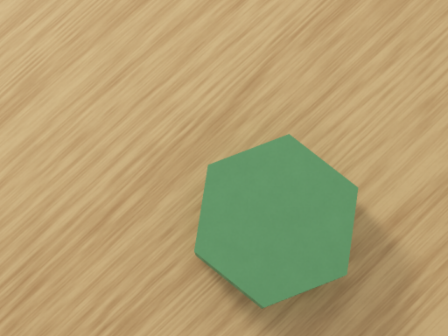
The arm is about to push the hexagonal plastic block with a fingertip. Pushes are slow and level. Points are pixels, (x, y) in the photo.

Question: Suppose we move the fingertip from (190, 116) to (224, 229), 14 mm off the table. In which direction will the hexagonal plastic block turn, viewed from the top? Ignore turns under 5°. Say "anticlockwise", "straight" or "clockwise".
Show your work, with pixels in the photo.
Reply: In the photo, it goes mostly down.
The center of mass is at (275, 222).
The push's line passes left of the center of mass.
Pushing down, left of the center of mass, turns it counterclockwise.
Answer: anticlockwise
